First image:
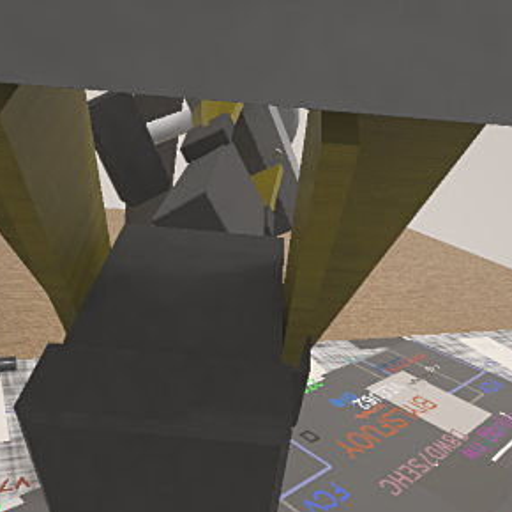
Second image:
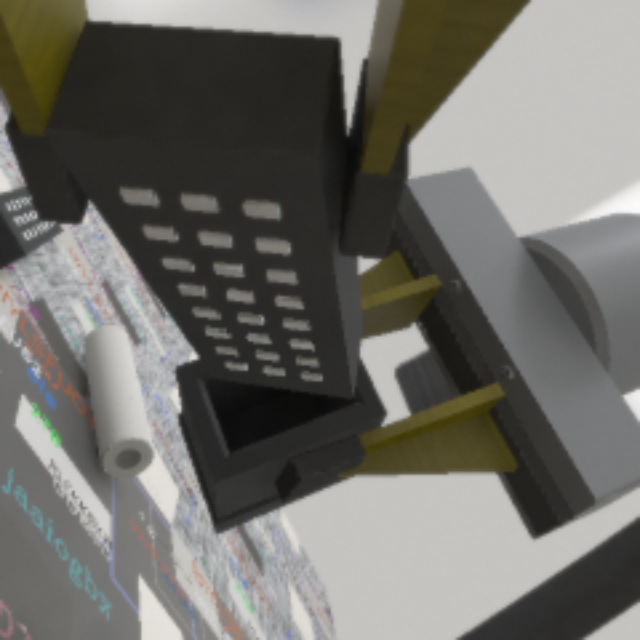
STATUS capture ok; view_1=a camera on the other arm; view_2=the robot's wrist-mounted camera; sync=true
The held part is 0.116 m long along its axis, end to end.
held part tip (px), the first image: [209, 259]
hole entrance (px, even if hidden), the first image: [203, 325]
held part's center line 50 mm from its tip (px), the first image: [220, 215]
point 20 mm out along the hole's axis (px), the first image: [211, 282]
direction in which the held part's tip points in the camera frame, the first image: [-0.03, 0.52, -0.85]
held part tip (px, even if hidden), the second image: [289, 353]
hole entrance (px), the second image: [280, 389]
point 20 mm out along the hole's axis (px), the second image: [283, 363]
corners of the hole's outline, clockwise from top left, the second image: [203, 379], [326, 333], [357, 400], [229, 451]
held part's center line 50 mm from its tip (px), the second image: [262, 278]
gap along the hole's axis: 32.4 mm
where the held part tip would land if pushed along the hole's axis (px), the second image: [283, 396]
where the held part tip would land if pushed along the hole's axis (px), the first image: [194, 324]
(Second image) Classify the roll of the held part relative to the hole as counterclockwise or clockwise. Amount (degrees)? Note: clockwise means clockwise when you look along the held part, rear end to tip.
clockwise, 33°
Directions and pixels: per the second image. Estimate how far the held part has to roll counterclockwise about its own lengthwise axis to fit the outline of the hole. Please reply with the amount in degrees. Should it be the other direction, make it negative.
33
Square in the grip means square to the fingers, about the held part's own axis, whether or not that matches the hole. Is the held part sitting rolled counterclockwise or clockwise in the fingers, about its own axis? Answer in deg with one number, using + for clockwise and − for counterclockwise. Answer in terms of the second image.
4
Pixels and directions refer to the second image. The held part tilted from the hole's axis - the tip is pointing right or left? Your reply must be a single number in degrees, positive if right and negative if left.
9
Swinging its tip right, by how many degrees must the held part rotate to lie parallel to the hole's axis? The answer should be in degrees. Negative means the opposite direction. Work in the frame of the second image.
-9
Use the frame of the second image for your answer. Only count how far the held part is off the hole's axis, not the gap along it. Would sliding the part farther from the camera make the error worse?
No
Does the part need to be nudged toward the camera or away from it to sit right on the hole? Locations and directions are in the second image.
Away from it
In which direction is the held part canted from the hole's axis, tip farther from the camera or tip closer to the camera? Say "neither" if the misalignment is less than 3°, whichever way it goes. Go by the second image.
farther
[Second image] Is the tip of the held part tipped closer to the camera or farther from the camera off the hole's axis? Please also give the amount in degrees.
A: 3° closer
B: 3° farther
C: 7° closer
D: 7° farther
D
